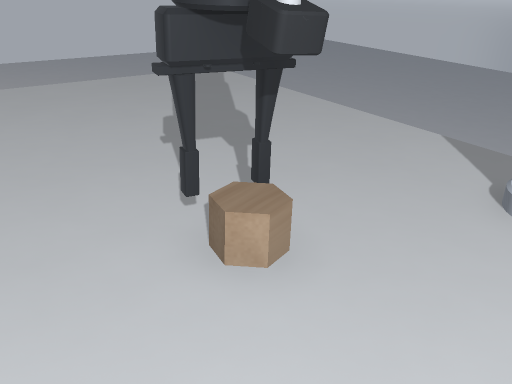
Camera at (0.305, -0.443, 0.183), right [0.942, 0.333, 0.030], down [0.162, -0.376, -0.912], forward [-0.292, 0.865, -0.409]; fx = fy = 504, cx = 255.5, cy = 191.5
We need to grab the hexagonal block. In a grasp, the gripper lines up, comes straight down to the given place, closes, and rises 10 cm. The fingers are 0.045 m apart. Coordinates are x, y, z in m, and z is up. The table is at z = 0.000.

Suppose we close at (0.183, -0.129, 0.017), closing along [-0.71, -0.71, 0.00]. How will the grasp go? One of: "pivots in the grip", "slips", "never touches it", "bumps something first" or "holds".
slips
